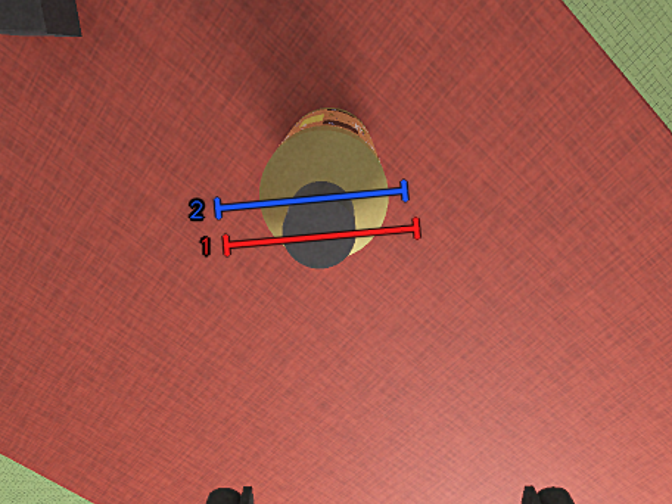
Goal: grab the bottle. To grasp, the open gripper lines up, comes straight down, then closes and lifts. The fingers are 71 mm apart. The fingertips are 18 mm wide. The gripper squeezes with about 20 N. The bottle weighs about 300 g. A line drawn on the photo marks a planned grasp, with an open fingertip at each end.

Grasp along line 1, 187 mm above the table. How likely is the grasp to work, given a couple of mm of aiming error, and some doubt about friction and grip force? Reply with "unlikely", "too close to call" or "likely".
unlikely
